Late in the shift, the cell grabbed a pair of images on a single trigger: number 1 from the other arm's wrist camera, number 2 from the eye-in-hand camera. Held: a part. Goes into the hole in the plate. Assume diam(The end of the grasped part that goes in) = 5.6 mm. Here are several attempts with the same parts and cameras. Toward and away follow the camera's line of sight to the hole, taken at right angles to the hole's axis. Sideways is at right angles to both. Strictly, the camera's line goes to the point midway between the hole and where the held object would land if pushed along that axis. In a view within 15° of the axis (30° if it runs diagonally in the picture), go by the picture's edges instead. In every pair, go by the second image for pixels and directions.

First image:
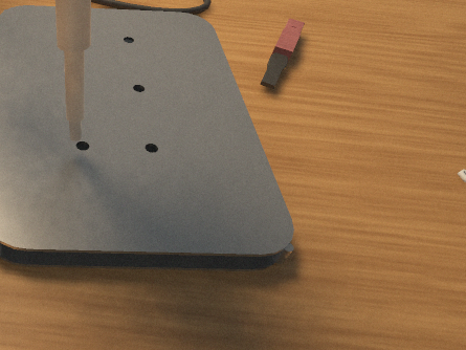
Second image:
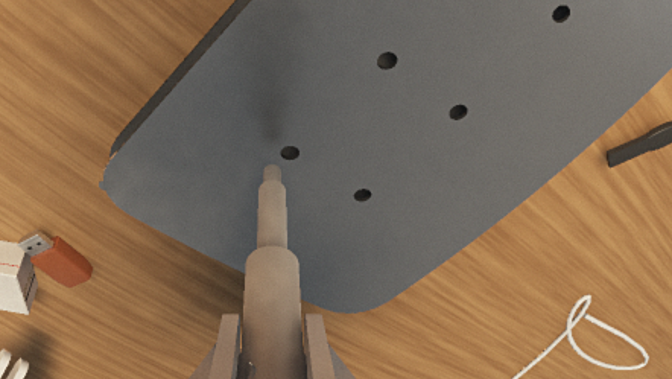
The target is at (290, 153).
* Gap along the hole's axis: 8.6 mm

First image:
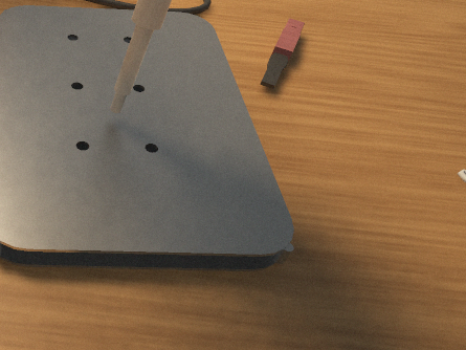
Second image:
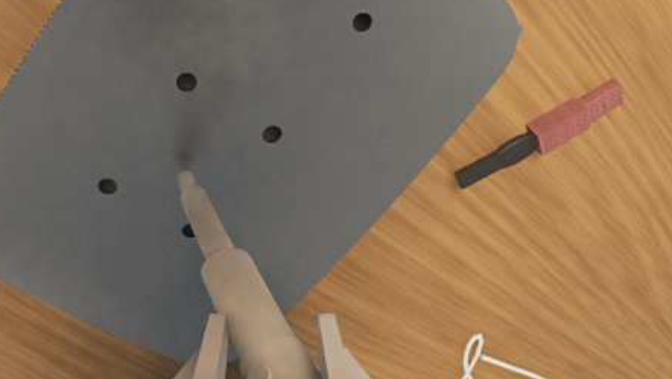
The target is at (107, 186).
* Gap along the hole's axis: 5.8 mm

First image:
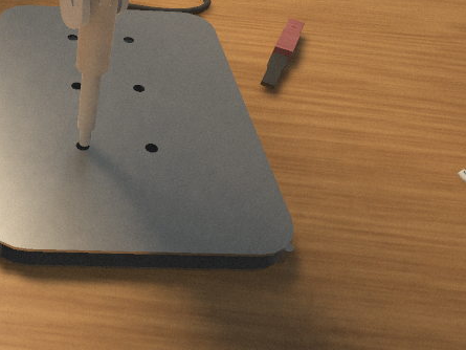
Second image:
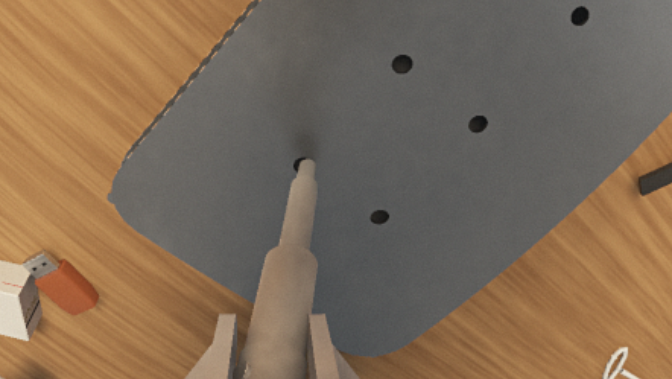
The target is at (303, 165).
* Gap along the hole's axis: 0.9 mm

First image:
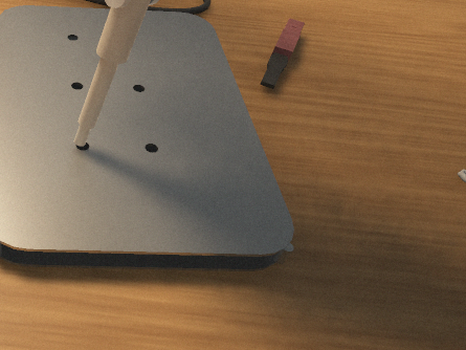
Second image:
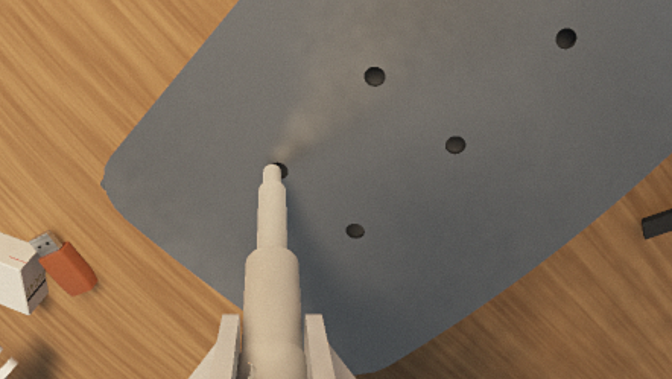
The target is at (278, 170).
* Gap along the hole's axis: 2.2 mm

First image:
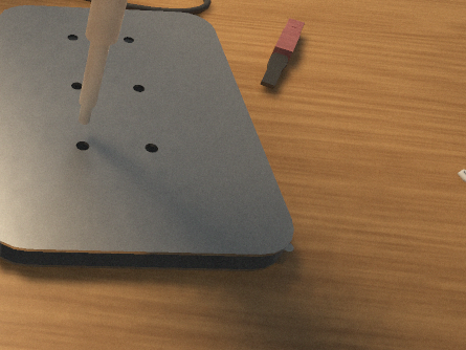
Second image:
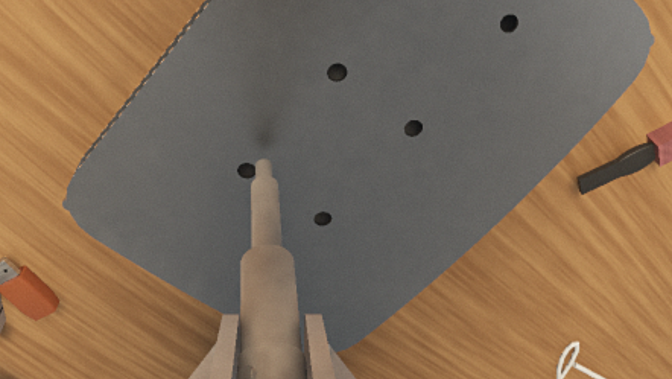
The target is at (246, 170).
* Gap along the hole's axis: 7.8 mm
